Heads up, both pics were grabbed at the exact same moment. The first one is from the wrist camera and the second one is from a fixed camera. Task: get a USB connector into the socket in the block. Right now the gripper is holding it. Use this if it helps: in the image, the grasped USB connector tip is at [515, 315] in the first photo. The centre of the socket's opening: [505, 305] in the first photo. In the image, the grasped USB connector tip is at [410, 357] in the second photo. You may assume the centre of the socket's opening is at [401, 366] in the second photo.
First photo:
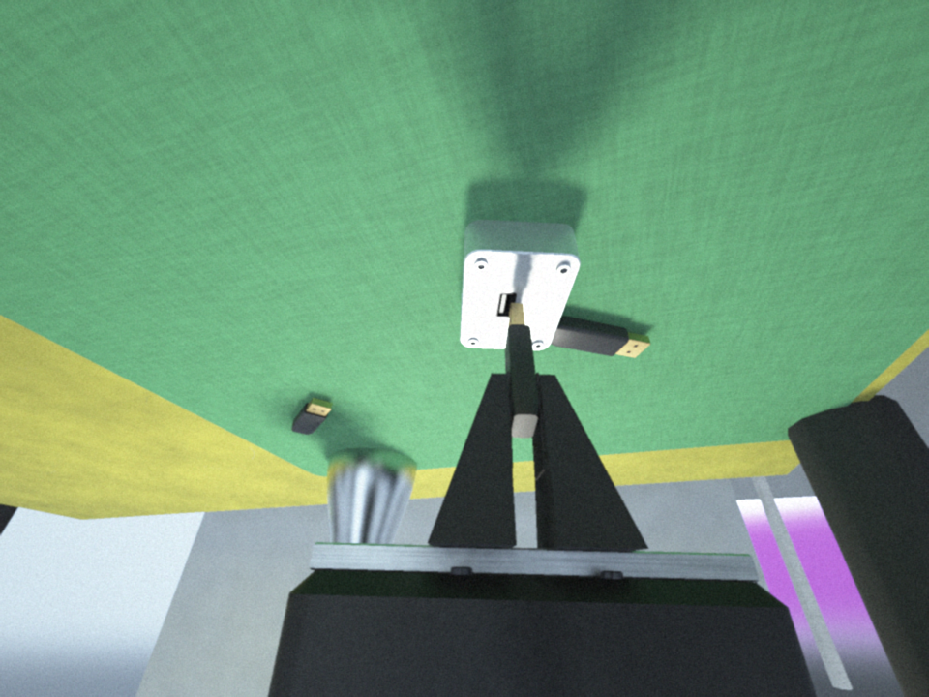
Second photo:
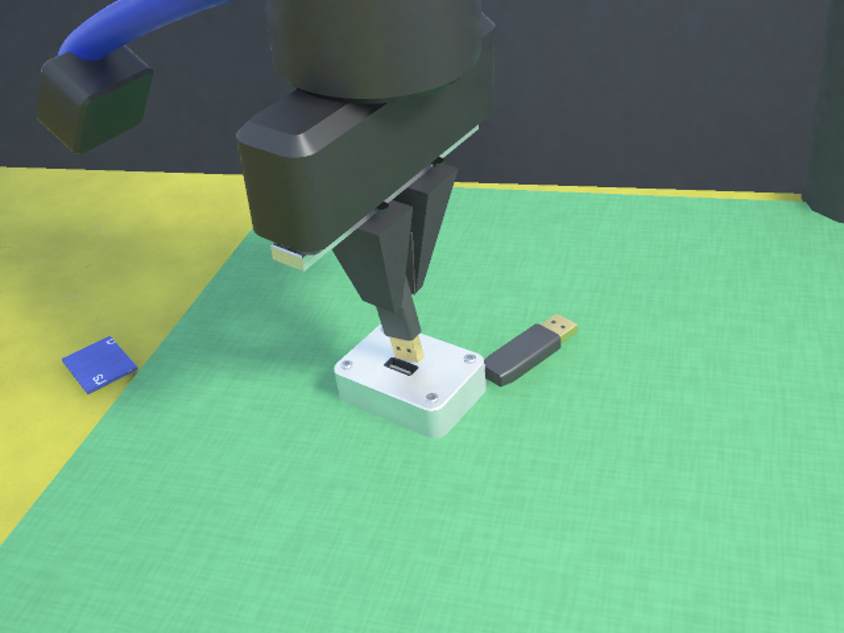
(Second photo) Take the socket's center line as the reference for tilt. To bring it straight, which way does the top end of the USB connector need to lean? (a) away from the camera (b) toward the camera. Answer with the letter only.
b
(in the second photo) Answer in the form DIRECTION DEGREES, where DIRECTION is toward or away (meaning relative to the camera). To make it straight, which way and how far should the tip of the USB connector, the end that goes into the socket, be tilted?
away 4.1
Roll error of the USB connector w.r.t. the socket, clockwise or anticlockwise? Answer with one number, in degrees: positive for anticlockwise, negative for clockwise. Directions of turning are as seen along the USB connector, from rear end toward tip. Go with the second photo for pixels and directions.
1.9
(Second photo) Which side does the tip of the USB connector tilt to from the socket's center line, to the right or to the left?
right
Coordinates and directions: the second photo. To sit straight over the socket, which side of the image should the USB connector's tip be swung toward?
Left
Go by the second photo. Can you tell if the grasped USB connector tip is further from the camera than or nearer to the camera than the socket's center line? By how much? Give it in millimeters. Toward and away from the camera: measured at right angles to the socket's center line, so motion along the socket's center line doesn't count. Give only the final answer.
1.5 mm further
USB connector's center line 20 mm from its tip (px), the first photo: [518, 356]
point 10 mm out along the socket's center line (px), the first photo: [506, 327]
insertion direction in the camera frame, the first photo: [0.02, -0.82, 0.57]
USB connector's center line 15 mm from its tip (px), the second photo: [401, 327]
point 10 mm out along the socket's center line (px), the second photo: [398, 346]
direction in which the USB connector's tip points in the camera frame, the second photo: [0.23, 0.81, 0.54]
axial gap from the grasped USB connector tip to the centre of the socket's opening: 2.6 mm
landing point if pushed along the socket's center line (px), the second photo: [410, 362]
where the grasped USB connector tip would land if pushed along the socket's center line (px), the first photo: [515, 309]
